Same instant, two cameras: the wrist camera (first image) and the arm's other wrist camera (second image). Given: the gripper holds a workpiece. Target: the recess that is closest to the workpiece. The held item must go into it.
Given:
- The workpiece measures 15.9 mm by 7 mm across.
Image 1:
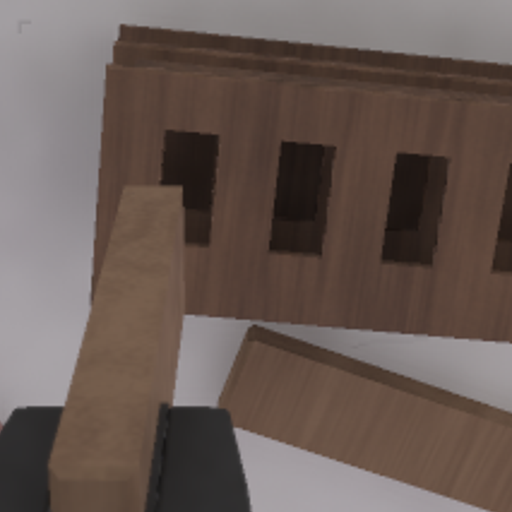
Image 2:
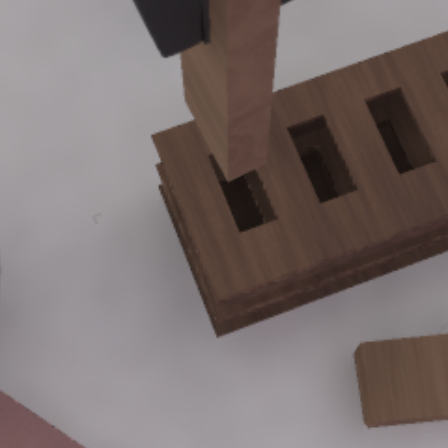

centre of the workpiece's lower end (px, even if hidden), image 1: (155, 245)
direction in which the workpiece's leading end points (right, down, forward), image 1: [-0.01, -0.40, 0.92]
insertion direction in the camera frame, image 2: [0.01, 0.35, 0.94]

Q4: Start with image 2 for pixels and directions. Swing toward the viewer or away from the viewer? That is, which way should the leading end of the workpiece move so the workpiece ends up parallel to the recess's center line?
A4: toward

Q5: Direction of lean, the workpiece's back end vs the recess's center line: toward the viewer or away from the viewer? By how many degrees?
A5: 2.3° toward

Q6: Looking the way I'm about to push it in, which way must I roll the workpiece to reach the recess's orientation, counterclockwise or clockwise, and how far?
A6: Clockwise, 5.7°.

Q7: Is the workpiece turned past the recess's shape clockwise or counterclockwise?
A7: counterclockwise
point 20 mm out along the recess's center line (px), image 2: (245, 146)
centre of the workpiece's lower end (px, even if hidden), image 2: (225, 134)
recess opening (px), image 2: (242, 186)
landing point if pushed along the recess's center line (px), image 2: (224, 189)

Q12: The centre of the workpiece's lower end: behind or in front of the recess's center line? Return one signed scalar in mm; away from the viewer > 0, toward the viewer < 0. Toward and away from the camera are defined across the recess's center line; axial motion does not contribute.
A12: -0.7
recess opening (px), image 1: (187, 189)
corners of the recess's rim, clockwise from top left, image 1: (164, 129), (220, 134), (209, 247), (154, 242)
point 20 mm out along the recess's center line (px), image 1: (184, 236)
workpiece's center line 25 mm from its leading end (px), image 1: (139, 330)
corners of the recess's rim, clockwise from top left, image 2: (207, 155), (245, 141), (278, 218), (239, 233)

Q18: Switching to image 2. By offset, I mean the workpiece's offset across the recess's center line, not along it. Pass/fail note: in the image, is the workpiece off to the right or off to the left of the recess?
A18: Off to the left
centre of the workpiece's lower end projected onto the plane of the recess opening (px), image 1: (163, 182)
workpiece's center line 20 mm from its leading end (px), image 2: (224, 86)

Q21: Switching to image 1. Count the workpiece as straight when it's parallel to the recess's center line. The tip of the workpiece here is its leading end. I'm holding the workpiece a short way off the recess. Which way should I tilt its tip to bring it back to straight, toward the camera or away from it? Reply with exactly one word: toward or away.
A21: away
